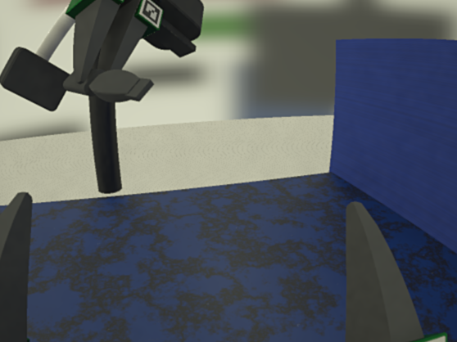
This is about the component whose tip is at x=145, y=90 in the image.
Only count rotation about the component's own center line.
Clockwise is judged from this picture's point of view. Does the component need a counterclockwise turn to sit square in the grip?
Yes
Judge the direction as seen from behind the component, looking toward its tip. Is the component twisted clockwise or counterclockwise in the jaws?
Counterclockwise
